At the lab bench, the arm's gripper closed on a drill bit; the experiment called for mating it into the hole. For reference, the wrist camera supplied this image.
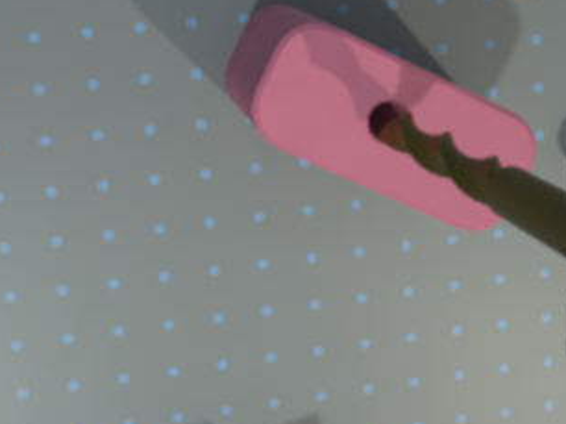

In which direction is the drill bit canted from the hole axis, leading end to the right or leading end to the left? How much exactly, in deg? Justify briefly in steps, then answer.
Leading end at [396, 127]
50 mm back along its center line: [494, 183]
If it were straight, that would be at [477, 183]
The difference has a component of 17.3 px to the right
At about 5.77 px/mm, that's 17.3 / 5.77 = 3.0 mm
Its tail end leans asin(3.0 / 50) = 3° that way, so its leading end points to the left
So: 3 degrees left
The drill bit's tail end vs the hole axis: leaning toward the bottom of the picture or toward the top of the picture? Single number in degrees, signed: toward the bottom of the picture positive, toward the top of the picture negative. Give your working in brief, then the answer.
Leading end at [396, 127]
50 mm back along its center line: [494, 183]
If it were straight, that would be at [477, 183]
The difference has a component of 1.2 px toward the bottom of the picture
At about 5.91 px/mm, that's 1.2 / 5.91 = 0.2 mm
Its tail end leans asin(0.2 / 50) = 0° that way
So: 0
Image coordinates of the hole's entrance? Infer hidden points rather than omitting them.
[388, 121]
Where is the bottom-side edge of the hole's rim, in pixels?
[388, 142]
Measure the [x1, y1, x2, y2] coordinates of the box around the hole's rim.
[368, 101, 408, 142]
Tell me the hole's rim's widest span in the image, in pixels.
42
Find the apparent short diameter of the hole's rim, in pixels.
39
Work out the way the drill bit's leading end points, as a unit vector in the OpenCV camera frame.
[-0.25, -0.17, 0.95]
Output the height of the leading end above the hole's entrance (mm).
5.7
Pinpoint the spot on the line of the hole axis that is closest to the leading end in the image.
[396, 126]
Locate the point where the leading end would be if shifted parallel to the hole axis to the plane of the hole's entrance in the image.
[388, 122]
